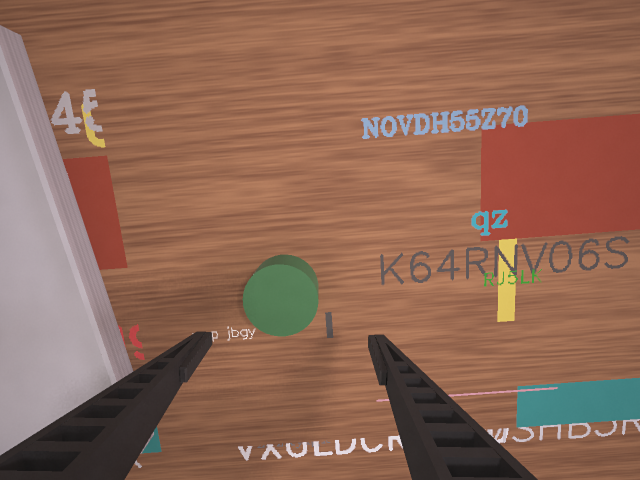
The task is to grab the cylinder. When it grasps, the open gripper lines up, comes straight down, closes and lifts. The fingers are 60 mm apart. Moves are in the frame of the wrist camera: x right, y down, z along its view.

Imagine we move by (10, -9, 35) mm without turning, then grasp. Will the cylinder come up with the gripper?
No

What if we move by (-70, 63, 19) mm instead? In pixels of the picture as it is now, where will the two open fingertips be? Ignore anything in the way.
(68, 466) and (203, 468)

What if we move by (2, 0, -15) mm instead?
(202, 351) and (378, 354)
